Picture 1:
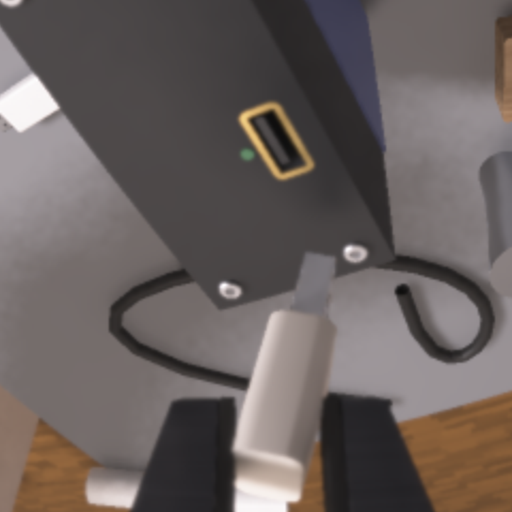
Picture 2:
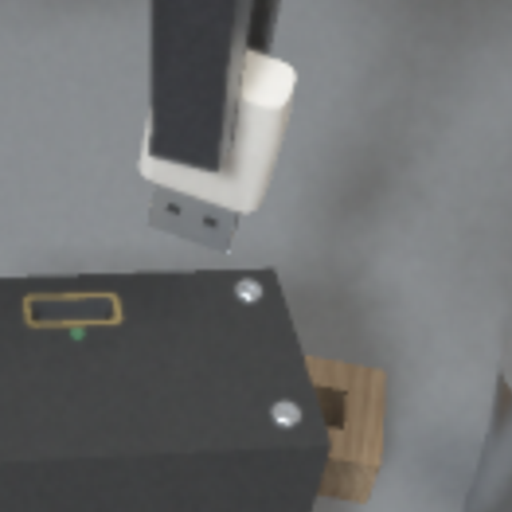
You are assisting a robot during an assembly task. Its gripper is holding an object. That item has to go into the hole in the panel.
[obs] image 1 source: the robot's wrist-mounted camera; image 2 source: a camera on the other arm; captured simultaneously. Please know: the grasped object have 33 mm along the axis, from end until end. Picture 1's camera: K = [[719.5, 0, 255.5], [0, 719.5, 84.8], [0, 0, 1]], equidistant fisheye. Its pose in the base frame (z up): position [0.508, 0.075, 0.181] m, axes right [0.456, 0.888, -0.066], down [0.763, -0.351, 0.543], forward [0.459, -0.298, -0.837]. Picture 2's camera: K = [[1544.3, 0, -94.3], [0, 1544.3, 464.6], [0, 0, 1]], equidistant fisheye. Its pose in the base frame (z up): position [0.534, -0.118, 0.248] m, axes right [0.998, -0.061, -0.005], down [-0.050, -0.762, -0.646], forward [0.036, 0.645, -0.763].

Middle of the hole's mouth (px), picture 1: (277, 142)
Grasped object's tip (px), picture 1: (319, 278)
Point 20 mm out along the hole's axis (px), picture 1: (271, 234)
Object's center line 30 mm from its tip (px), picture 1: (272, 458)
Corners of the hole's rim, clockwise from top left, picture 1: (245, 118), (273, 107), (308, 165), (281, 174)
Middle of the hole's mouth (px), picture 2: (72, 309)
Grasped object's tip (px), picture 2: (190, 228)
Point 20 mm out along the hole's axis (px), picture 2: (82, 204)
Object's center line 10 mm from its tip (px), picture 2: (201, 183)
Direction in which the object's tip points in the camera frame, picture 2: [0.00, 0.48, 0.88]
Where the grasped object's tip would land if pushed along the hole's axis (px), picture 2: (177, 305)
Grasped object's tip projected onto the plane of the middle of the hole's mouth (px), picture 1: (319, 210)

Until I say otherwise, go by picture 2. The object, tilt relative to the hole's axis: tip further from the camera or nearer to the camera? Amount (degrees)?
Further, 11.3°

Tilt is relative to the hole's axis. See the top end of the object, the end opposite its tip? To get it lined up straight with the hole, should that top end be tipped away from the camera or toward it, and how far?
Away from the camera, 11.3 degrees.

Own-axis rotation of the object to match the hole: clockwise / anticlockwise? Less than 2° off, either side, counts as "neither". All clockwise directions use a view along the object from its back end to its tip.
Anticlockwise

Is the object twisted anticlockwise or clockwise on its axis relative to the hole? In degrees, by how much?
Clockwise, 27.1°

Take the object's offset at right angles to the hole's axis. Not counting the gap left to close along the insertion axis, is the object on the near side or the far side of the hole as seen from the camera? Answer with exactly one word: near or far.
far

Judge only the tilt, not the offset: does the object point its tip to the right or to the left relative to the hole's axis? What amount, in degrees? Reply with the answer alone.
Left, 2.6°

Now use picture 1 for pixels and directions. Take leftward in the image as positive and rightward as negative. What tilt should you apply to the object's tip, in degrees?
10.5°

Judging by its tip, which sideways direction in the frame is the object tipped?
Right

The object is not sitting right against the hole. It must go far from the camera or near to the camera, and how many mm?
Near to the camera, by 14.1 mm.

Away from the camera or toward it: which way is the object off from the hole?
away
